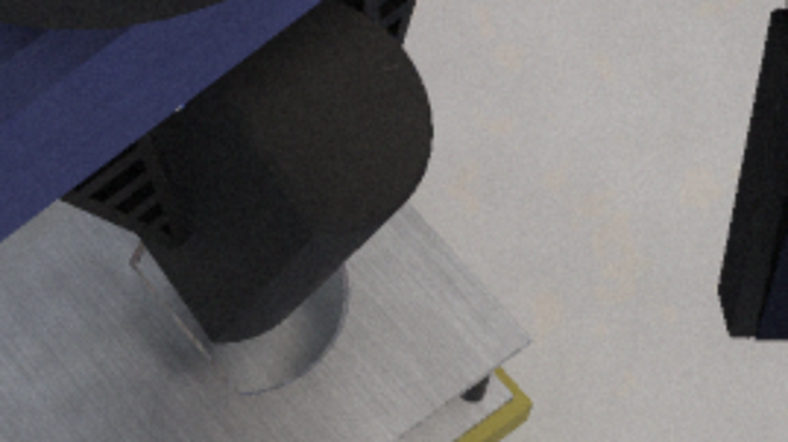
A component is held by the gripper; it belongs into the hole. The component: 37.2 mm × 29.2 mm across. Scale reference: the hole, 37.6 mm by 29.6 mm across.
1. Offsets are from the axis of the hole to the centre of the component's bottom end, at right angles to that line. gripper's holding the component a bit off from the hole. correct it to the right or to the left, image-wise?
to the right
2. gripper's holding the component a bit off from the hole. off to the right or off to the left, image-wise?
to the left
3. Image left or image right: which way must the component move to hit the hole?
Image right
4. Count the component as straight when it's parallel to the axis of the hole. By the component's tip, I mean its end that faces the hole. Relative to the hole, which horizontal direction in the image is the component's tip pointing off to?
Left
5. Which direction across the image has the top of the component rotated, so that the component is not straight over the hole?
Right
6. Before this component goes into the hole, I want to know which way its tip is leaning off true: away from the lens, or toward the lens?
Away from the lens
